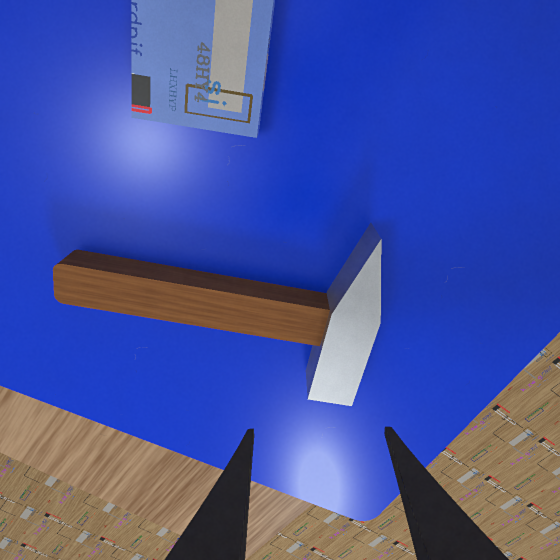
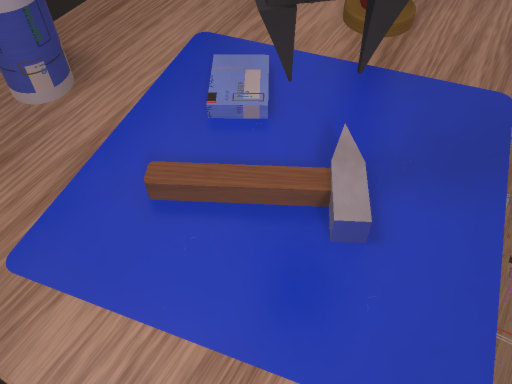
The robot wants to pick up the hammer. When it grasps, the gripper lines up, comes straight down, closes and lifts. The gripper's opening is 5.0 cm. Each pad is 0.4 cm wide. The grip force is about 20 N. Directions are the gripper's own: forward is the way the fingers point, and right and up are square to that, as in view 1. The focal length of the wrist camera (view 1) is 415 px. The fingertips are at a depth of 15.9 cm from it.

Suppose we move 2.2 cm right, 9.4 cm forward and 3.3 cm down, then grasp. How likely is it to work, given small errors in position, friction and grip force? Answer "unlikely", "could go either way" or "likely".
could go either way

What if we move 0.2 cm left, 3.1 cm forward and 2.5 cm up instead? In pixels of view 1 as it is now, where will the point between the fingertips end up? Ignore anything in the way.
(310, 331)

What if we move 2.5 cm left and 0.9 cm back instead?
(252, 450)
